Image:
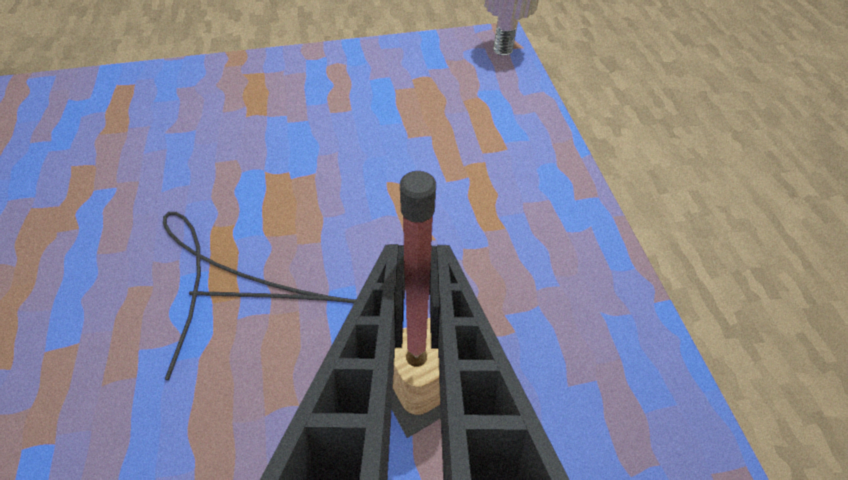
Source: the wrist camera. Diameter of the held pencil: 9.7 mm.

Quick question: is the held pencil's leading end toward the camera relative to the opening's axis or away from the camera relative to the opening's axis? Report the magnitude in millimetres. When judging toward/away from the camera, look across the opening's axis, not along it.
4.3 mm toward
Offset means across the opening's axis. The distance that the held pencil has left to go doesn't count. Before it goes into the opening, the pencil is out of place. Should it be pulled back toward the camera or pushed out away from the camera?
Pushed out
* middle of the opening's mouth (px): (416, 356)
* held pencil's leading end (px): (416, 356)
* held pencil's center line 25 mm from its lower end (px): (416, 335)
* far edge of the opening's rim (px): (416, 346)
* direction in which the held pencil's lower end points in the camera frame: [0.00, 0.56, 0.83]
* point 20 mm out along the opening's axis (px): (416, 340)
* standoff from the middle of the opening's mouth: 10.7 mm
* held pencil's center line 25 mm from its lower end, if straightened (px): (416, 335)
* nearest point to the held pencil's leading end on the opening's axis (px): (416, 348)
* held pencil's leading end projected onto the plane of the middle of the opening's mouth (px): (416, 364)
